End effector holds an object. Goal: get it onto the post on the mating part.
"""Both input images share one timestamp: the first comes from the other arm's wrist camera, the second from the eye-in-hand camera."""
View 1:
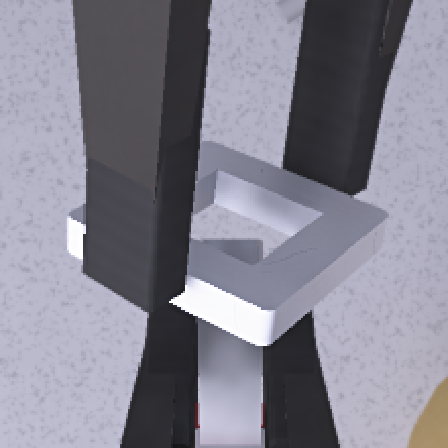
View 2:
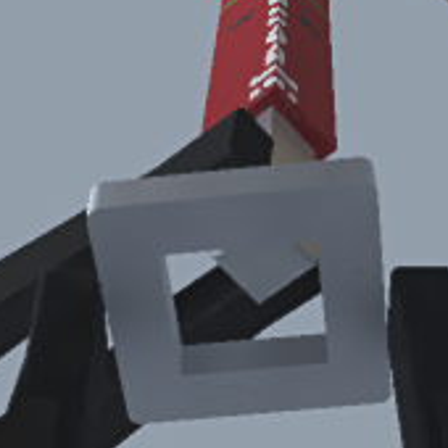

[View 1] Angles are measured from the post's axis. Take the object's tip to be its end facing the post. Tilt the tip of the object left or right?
Right
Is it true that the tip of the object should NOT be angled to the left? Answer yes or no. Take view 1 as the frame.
yes
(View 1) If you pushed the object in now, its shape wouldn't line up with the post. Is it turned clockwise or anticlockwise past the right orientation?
It's turned clockwise past it.
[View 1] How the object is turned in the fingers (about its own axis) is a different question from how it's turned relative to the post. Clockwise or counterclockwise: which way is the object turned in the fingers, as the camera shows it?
counterclockwise
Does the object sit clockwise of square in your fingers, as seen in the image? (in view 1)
No
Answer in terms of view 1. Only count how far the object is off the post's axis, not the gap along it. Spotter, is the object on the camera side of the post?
Yes
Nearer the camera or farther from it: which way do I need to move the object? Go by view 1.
Farther from it.
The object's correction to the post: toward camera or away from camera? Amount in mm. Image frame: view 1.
Away from camera, 2 mm.
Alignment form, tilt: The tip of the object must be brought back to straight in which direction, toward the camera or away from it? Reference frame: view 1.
The tip must be brought back 1.8° toward the camera.
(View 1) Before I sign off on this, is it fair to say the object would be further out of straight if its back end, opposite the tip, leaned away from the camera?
No
